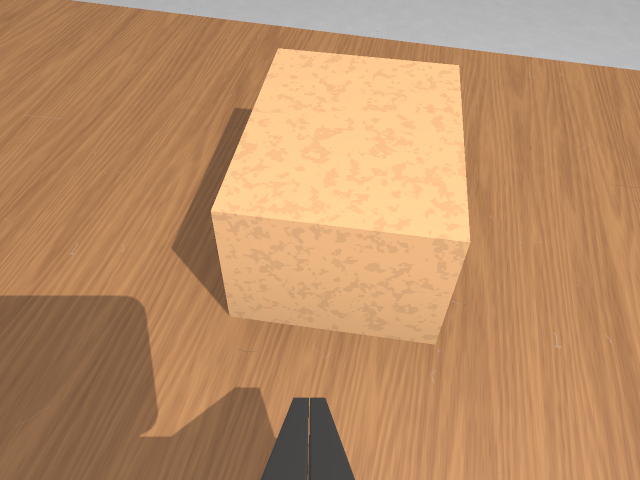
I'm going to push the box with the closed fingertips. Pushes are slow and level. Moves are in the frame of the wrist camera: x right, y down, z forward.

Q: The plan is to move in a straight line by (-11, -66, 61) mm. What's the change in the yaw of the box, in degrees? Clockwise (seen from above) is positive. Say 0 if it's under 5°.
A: 21

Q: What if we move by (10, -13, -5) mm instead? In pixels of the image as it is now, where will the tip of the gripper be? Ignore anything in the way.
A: (350, 381)

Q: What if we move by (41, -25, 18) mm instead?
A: (453, 314)
